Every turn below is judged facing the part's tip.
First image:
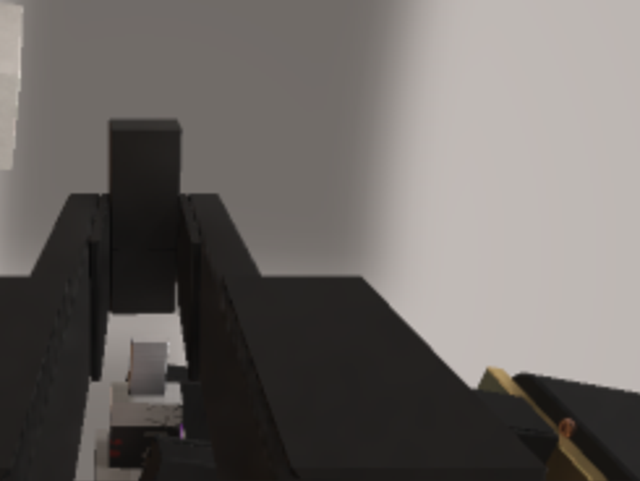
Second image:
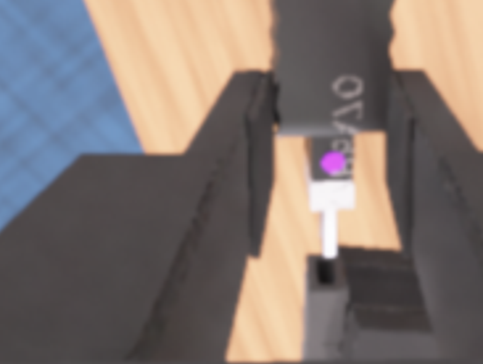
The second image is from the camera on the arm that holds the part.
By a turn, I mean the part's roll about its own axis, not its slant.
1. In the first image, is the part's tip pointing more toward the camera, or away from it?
toward
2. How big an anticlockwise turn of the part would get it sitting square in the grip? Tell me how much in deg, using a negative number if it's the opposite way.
7
